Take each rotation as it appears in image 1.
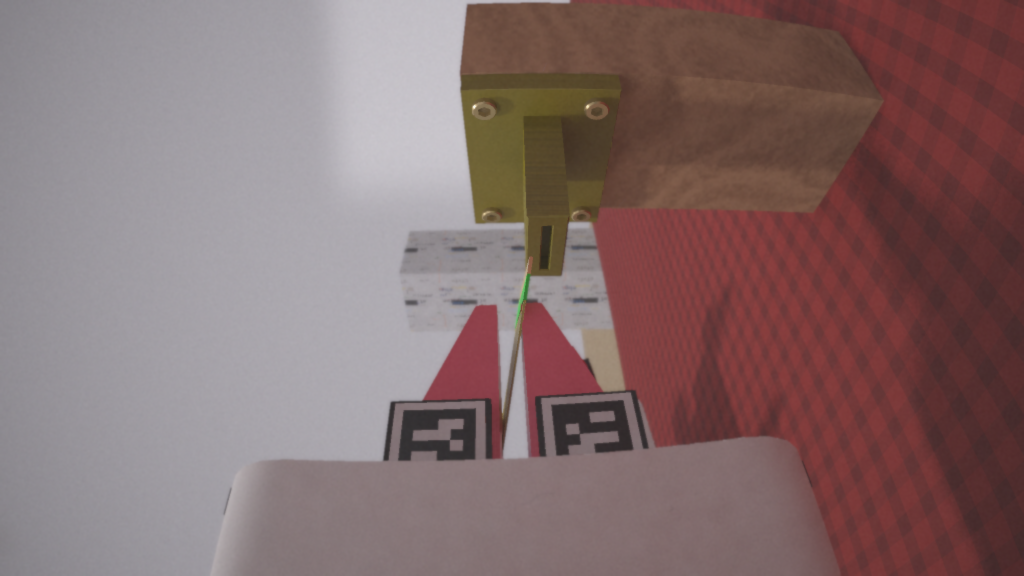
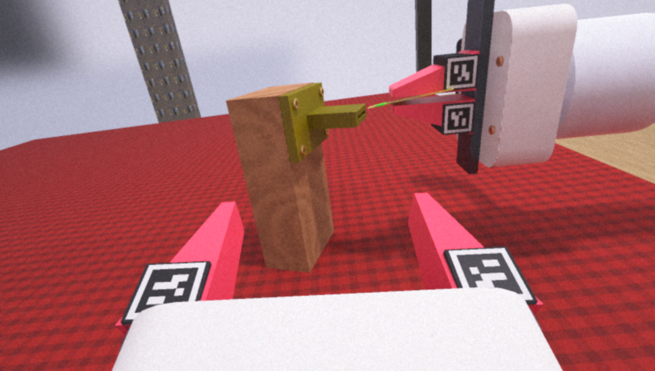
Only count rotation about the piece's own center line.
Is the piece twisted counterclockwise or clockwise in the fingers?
Clockwise
